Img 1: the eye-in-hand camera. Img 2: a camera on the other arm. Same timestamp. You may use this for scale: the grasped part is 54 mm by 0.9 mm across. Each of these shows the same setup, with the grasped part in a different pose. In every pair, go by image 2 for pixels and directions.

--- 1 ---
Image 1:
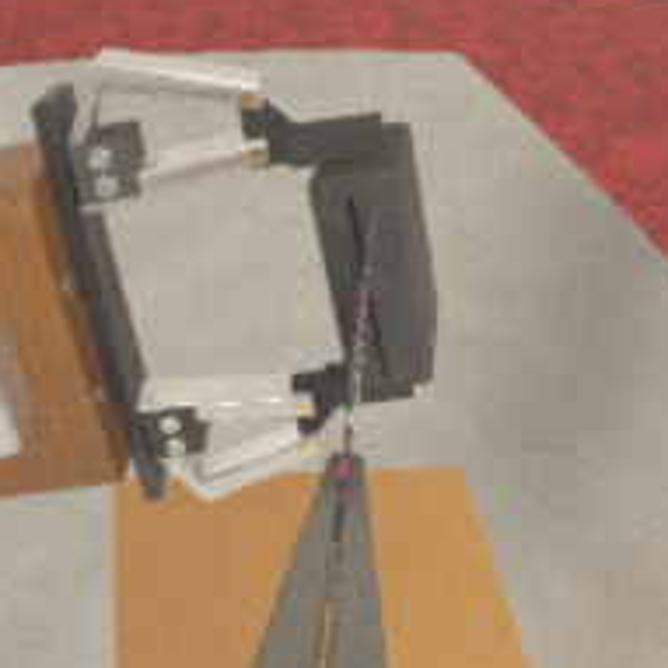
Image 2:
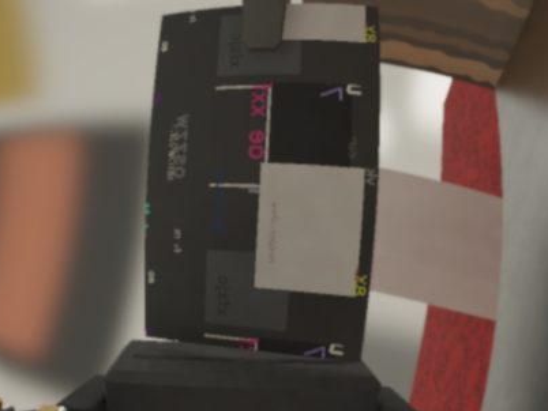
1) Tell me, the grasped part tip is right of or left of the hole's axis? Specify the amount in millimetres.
0.0 mm
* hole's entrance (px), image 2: (247, 360)

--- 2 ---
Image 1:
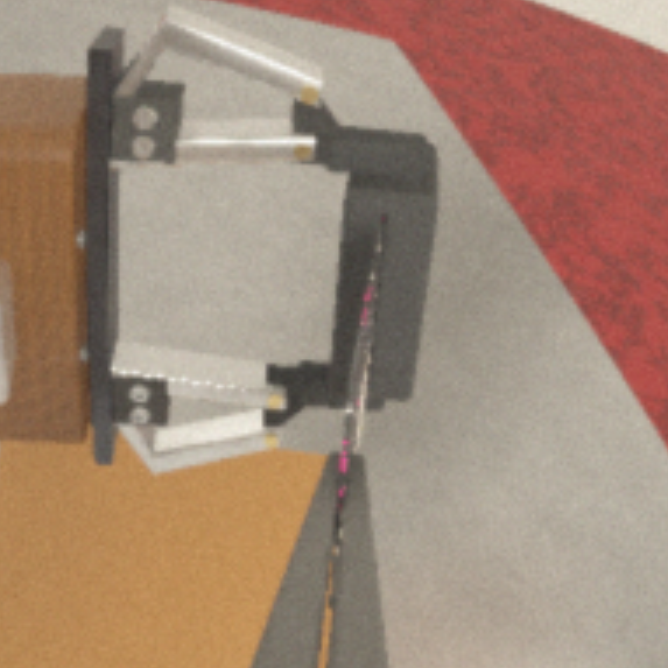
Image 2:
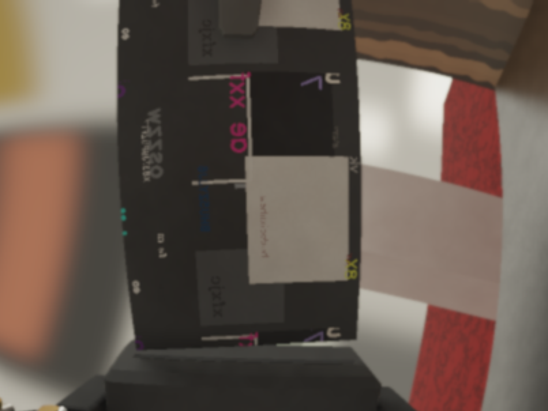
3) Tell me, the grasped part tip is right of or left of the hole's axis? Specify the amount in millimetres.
0.1 mm left
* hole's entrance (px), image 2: (247, 360)

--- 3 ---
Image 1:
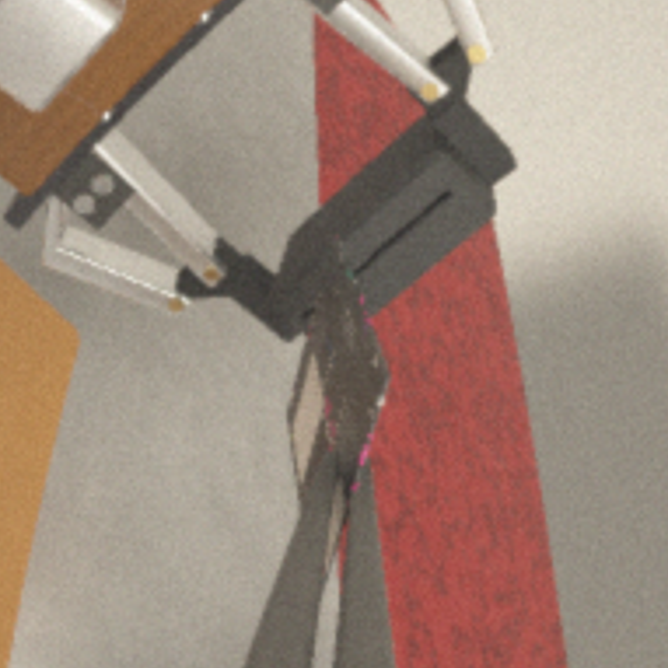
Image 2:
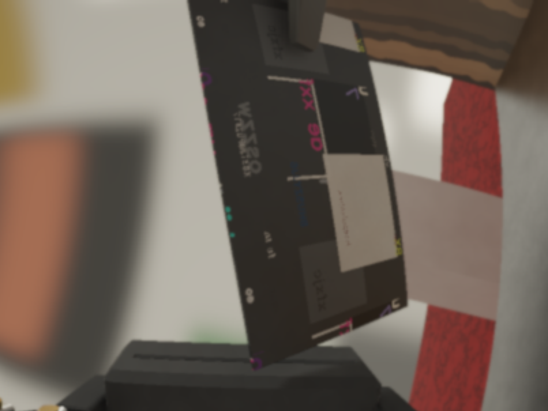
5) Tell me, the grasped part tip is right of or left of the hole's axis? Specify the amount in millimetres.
23.2 mm right
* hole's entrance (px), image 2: (247, 360)

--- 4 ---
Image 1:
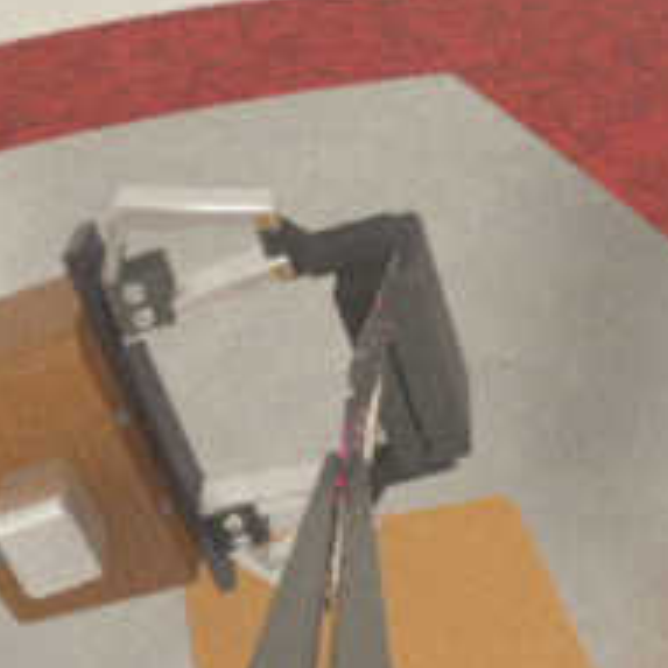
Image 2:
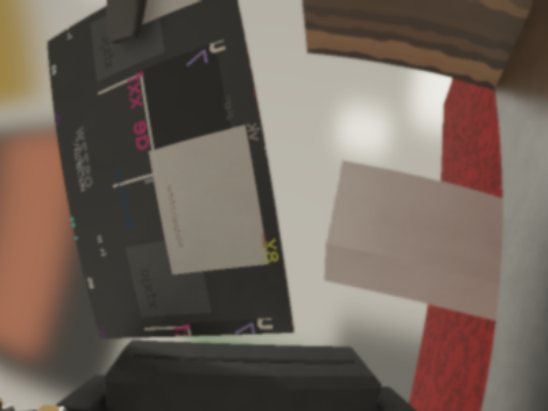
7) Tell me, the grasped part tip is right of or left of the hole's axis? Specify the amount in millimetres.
15.3 mm left
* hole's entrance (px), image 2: (247, 360)
